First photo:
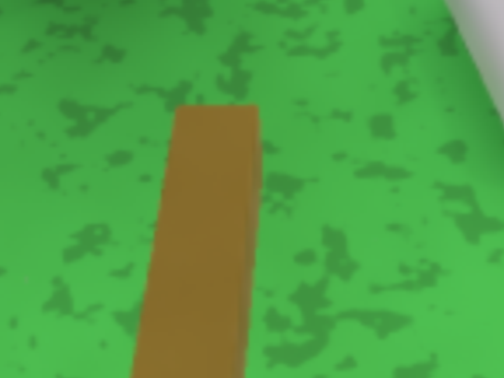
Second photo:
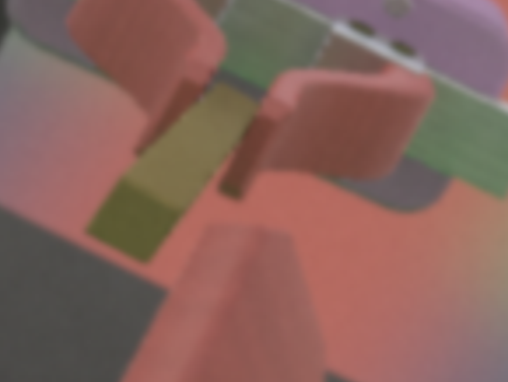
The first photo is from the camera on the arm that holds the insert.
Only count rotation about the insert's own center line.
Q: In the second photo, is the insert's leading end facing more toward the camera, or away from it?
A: toward
